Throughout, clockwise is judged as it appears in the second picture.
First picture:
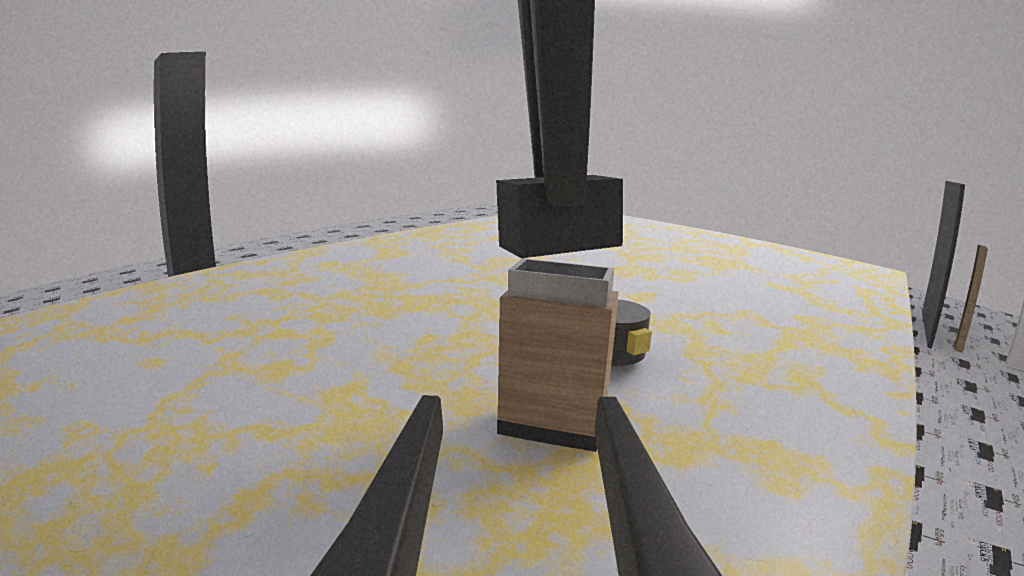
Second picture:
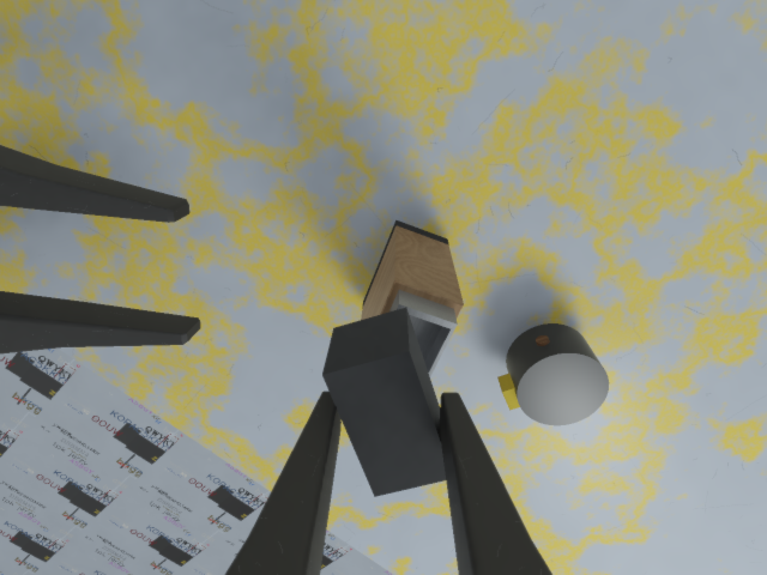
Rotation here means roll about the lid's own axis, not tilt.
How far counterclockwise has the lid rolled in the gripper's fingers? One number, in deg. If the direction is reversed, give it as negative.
+18
